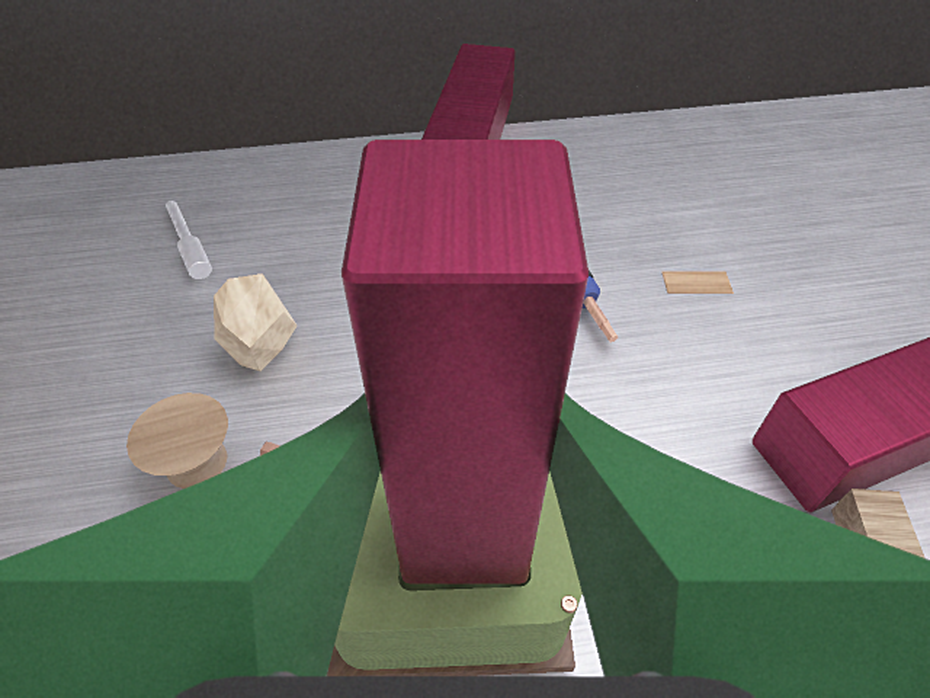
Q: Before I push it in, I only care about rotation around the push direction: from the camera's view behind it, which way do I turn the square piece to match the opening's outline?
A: Counterclockwise
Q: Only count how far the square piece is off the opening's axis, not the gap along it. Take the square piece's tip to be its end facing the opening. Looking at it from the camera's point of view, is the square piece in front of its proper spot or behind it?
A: front
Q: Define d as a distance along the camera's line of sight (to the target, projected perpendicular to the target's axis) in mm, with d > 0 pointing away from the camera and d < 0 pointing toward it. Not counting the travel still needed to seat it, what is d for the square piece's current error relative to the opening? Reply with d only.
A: -1.5
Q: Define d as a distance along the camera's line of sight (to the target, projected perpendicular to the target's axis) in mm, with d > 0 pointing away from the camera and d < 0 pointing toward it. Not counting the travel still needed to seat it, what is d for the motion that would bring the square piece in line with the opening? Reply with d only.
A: 1.5
